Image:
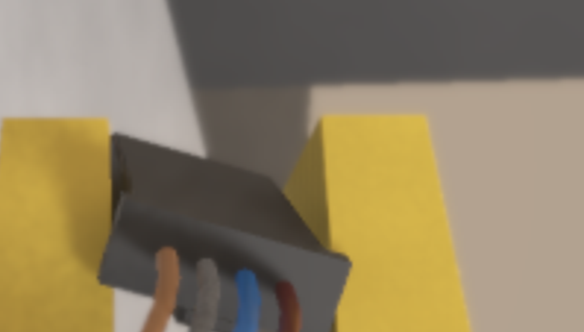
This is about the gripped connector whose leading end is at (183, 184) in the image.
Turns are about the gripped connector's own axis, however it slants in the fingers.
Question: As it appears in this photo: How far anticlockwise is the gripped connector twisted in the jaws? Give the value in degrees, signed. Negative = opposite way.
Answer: -16.6

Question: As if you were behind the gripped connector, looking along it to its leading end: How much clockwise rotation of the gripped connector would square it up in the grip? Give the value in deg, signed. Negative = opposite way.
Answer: -16.6
